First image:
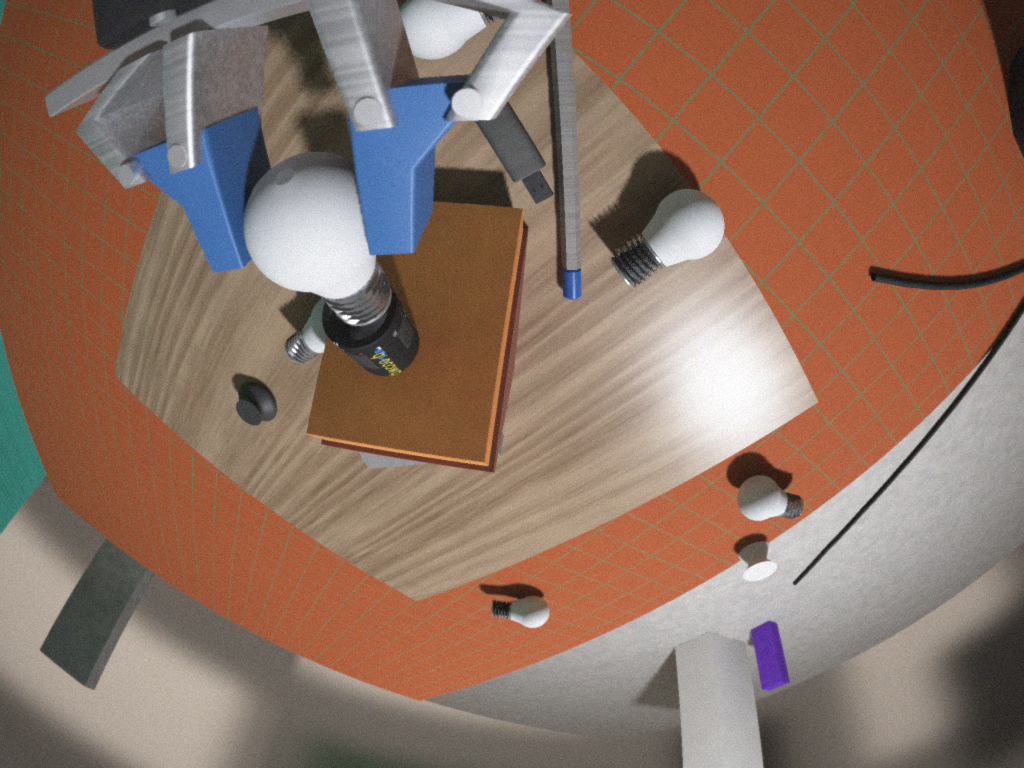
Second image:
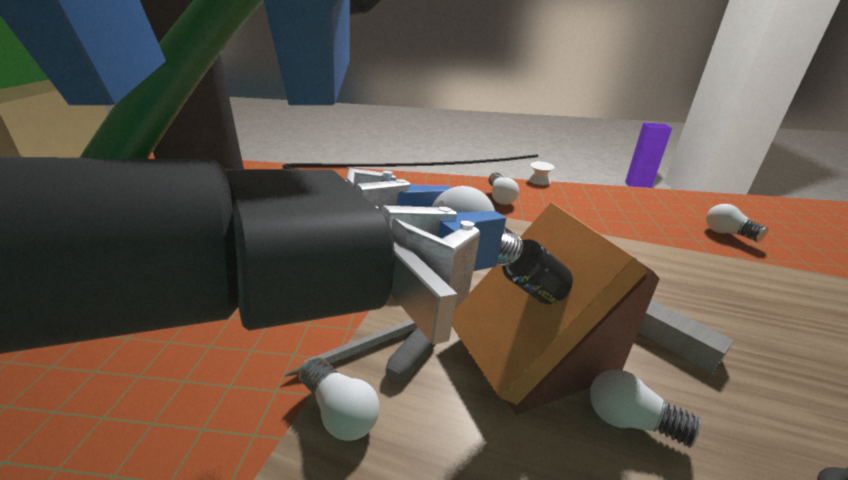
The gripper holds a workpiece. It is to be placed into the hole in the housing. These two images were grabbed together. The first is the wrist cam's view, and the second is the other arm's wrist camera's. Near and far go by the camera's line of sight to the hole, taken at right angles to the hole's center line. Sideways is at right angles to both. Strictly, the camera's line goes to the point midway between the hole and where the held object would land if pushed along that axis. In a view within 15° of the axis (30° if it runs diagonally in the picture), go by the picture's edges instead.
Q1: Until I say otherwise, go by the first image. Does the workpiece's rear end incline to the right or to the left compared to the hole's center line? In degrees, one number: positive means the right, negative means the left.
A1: 2

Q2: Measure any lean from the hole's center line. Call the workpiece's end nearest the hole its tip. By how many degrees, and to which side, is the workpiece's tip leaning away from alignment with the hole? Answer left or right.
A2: 2 degrees, left

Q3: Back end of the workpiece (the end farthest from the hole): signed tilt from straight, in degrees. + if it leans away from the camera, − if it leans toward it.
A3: 2°

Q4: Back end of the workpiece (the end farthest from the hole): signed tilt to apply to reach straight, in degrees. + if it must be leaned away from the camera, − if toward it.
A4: -2°

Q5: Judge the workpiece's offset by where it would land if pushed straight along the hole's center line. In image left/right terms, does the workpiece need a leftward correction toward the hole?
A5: Yes

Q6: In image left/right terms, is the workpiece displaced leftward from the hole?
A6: No

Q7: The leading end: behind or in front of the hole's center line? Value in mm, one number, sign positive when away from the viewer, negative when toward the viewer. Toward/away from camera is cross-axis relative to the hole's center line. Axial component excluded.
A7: -2.7

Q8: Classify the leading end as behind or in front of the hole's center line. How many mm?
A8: 2.7 mm in front
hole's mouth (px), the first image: (358, 310)
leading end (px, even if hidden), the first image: (363, 299)
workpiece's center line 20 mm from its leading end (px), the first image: (337, 260)
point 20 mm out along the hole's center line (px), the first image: (332, 279)
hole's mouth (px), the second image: (522, 260)
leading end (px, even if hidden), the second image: (508, 250)
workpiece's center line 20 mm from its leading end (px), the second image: (483, 233)
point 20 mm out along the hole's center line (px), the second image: (499, 242)
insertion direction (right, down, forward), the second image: [0.67, 0.44, 0.60]
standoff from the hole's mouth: 7.4 mm
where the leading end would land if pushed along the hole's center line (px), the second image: (516, 256)
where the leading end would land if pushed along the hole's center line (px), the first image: (371, 309)
